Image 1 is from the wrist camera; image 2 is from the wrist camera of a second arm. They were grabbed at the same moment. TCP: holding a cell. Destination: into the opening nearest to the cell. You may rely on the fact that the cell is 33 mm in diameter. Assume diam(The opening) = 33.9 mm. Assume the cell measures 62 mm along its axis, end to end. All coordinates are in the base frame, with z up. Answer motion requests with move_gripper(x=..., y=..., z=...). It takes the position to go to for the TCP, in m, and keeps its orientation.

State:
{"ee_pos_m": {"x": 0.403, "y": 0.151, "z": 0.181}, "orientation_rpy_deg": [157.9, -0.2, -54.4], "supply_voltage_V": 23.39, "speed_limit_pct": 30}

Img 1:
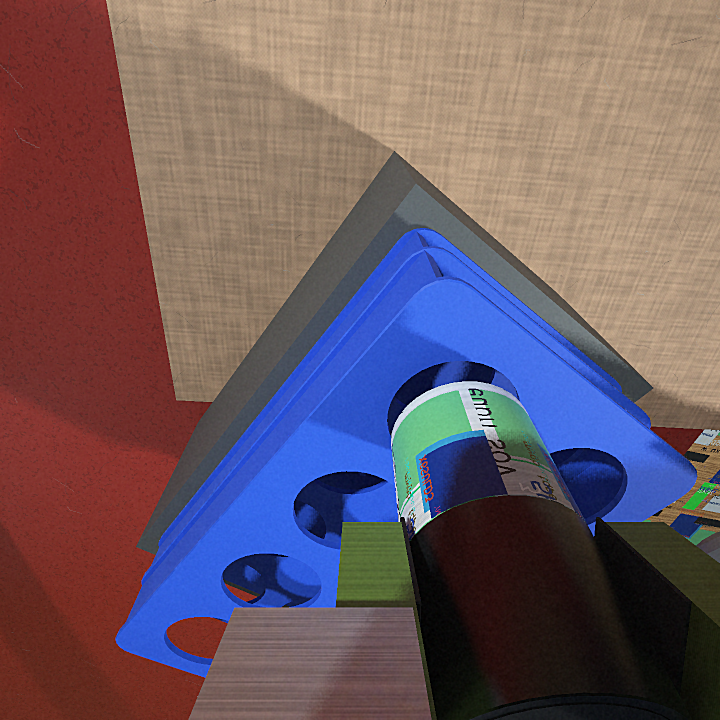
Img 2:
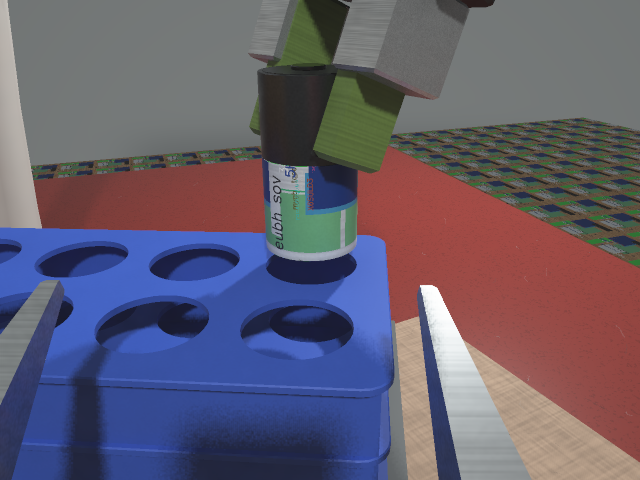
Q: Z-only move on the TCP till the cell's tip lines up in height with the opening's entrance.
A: move_gripper(x=0.403, y=0.151, z=0.173)
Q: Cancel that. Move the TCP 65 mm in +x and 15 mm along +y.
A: move_gripper(x=0.468, y=0.166, z=0.181)
